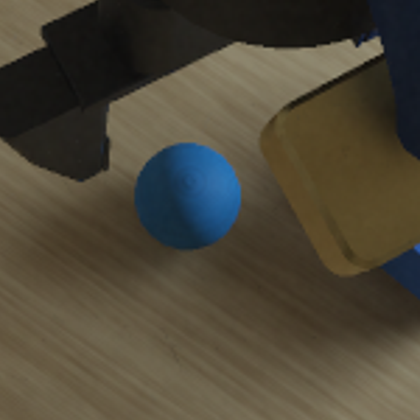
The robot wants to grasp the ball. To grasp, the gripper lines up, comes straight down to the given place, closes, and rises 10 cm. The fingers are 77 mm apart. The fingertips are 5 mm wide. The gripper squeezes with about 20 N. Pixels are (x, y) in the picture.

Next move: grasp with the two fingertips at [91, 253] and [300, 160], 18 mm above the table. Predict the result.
It's held firmly, and lifts cleanly.
